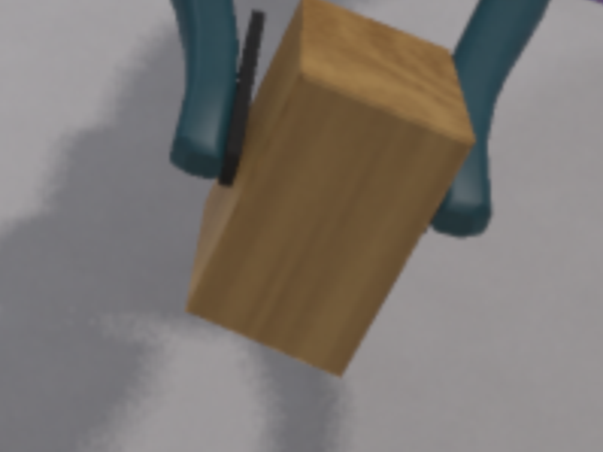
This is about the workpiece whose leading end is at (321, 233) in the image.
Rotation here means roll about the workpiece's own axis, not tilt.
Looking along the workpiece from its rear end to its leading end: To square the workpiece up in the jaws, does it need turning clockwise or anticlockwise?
Clockwise

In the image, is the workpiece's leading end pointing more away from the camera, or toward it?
Toward

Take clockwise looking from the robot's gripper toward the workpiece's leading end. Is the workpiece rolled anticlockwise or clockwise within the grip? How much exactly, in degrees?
11° anticlockwise
